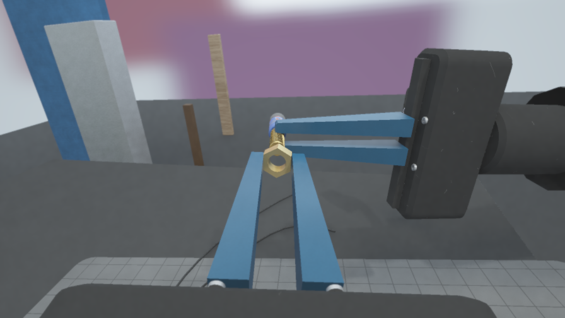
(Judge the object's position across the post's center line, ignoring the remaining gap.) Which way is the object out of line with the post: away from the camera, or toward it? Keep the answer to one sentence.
It is out of line away from the camera.
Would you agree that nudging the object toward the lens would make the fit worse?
No
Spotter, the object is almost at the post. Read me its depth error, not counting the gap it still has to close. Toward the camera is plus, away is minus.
-3 mm
